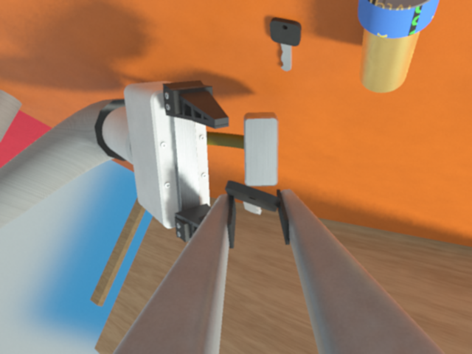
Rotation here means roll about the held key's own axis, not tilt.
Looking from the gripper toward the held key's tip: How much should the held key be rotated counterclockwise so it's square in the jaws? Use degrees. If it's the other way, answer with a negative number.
24
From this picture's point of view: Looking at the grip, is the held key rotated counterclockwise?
no
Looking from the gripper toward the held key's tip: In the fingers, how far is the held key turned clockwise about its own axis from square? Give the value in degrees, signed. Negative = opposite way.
24
